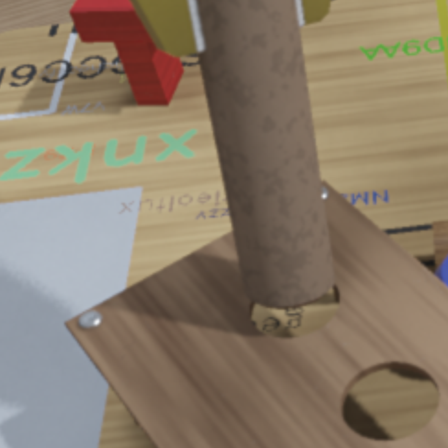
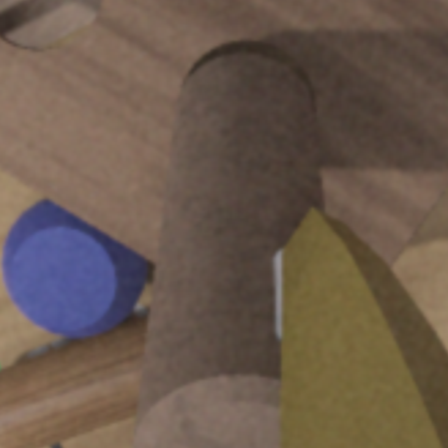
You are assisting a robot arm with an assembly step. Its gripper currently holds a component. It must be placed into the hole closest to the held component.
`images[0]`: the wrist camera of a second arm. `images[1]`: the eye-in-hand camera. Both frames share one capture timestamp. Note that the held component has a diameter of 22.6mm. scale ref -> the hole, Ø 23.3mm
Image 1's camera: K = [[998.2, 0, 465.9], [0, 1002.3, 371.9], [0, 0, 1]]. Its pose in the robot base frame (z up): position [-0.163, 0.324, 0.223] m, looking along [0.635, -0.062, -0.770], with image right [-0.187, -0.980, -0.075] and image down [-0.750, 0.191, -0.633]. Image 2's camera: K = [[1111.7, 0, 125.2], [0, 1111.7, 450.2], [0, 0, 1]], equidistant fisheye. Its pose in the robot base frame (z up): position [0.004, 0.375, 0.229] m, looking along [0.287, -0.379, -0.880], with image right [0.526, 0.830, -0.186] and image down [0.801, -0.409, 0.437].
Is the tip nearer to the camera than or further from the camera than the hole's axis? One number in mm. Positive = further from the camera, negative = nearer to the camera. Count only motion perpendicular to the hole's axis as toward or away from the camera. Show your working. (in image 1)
Tip at (290, 290), hole at (294, 303)
Gap along the axis ≈ 4.8 mm
Pushed straight in, it lands at (294, 303)
Its miss has a component of 0.1 px nearer to the camera
Scale that way ≈ 2.78 px/mm
Offset = 0.1 / 2.78 = 0.0 mm
=> 0.0
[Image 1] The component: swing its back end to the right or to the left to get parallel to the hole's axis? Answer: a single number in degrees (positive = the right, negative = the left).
-6
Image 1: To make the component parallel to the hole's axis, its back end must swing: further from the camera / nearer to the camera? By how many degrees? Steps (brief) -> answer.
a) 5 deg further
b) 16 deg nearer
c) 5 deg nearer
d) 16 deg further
If it were straight, the component would be seen about 46° from end-on
It's seen about 62° from end-on
Its back end leans 62 - 46 = 16° further from the camera, so its tip points nearer to the camera
=> b
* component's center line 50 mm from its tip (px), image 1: (257, 93)
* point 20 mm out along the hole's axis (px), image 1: (277, 246)
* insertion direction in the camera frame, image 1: [0.07, 0.63, 0.77]
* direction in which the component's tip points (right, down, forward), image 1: [0.05, 0.83, 0.55]
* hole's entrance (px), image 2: (247, 107)
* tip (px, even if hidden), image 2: (244, 111)
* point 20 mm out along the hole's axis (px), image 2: (236, 126)
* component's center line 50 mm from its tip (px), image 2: (243, 278)
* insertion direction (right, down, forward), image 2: [0.19, -0.44, 0.88]
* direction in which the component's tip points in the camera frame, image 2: [0.09, -0.68, 0.73]
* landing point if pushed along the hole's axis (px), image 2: (247, 107)
